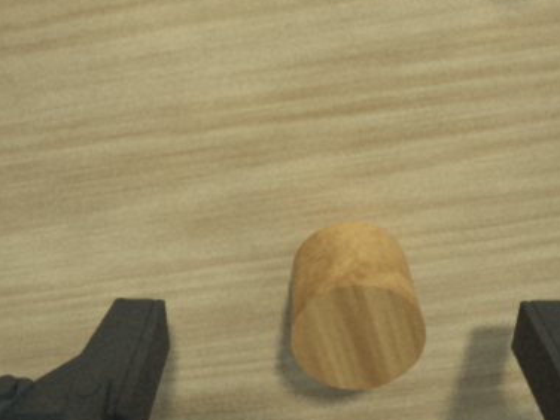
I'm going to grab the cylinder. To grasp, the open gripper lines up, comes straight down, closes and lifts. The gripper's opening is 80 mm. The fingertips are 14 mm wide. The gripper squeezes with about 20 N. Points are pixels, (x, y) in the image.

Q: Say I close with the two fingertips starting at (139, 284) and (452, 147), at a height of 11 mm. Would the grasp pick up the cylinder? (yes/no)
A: no
